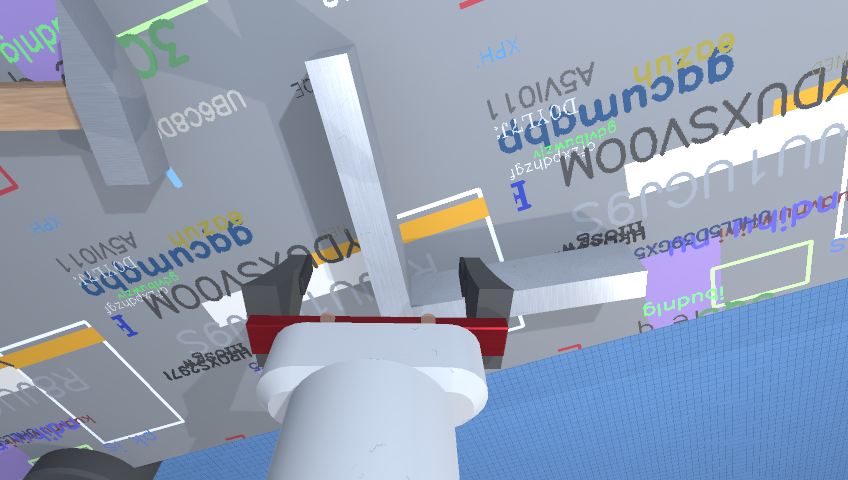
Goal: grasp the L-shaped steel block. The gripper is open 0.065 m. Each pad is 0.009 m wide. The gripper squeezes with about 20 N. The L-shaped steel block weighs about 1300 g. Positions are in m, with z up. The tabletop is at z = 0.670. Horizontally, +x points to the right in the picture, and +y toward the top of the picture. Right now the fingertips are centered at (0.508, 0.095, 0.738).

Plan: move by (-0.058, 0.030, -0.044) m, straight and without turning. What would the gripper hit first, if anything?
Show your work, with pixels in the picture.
Path of the gripper's tip: (386, 263) to (270, 164)
Height above the table: 0.068 m to 0.024 m
After 0.066 m, a finger hits the L-shaped steel block at (355, 173).
Answer: The L-shaped steel block

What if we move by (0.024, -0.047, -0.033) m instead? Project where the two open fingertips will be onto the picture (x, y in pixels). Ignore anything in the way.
(377, 300) and (492, 301)

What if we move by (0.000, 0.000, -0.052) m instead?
(331, 209) and (450, 211)
